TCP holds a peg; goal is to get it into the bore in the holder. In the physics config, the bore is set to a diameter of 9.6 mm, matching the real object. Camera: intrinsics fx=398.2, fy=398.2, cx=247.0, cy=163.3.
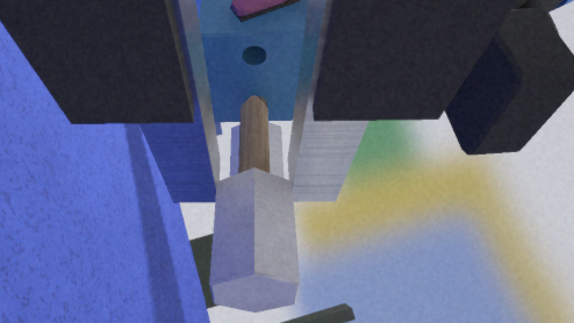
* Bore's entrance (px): (254, 55)
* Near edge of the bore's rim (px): (254, 45)
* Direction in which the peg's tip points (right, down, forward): [0.01, -0.76, 0.65]
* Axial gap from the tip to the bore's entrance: 24.9 mm
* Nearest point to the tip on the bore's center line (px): (254, 104)
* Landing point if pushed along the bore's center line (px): (253, 51)
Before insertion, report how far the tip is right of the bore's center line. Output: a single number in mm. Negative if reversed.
-0.3
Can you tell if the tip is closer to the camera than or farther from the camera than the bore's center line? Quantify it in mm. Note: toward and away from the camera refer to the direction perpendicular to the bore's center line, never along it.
Closer, 2.1 mm
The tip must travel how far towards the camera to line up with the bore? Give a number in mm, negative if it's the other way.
-2.1
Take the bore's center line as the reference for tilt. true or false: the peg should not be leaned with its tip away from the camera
true
